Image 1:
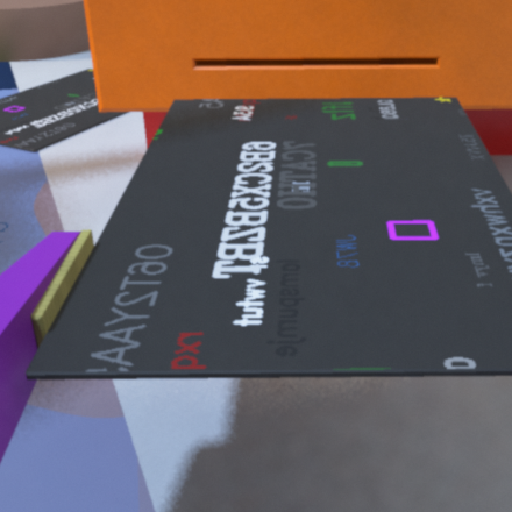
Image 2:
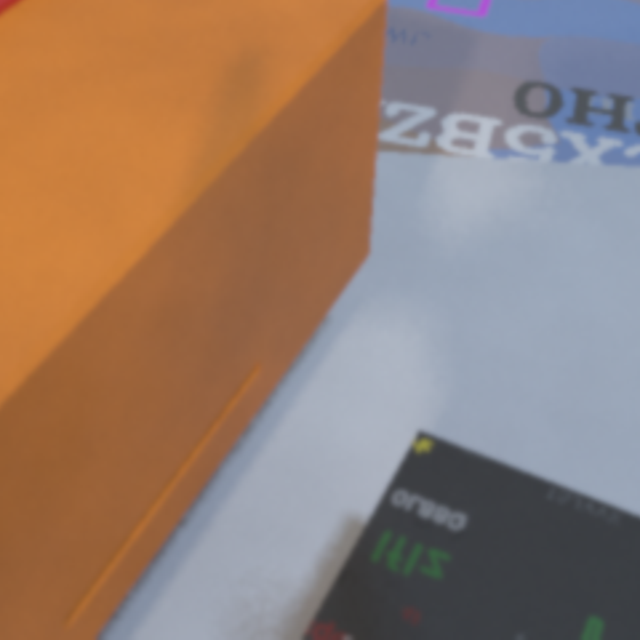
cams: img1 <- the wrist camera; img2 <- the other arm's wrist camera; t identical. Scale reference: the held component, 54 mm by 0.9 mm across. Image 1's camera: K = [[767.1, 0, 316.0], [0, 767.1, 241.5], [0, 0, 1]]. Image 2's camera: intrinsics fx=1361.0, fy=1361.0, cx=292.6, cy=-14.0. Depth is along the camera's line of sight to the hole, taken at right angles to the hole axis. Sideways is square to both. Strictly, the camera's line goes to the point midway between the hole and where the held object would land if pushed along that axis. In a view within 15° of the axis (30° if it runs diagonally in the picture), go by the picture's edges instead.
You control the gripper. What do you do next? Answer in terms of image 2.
It's lined up and straight, so push it straight in.

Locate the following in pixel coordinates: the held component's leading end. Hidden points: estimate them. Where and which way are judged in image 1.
(315, 100)

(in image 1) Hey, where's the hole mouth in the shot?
(316, 63)

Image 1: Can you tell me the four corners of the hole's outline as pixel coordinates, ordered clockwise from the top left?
(198, 60), (434, 58), (434, 65), (198, 67)

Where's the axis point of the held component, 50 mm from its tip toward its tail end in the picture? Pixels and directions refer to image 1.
(316, 210)

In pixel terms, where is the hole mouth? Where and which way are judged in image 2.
(173, 481)

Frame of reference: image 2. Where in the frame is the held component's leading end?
(346, 559)

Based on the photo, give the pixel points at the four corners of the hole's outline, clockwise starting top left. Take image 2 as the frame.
(256, 365), (256, 373), (70, 623), (69, 616)

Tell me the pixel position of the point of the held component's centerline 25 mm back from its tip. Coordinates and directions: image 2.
(514, 633)

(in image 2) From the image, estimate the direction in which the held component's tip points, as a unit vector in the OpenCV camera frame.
[-0.89, -0.24, 0.38]

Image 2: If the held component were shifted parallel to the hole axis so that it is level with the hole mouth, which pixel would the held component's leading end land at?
(172, 482)

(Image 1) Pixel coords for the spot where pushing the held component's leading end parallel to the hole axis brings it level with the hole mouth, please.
(315, 62)

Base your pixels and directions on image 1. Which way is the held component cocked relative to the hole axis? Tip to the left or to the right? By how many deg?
0 degrees
